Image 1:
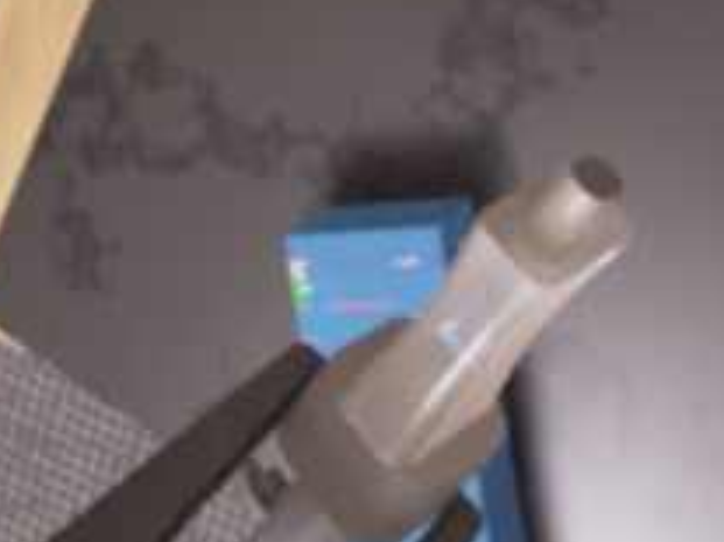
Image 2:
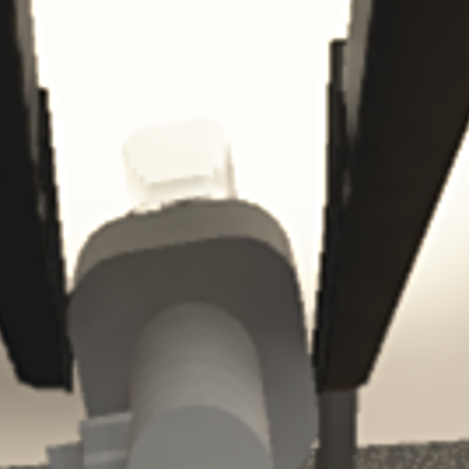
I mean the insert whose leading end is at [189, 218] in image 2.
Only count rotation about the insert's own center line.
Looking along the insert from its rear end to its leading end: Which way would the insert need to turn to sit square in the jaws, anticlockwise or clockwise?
clockwise

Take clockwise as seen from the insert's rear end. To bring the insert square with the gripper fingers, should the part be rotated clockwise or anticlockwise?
clockwise

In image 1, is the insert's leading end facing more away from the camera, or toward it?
toward

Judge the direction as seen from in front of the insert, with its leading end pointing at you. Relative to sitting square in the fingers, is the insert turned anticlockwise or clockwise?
clockwise
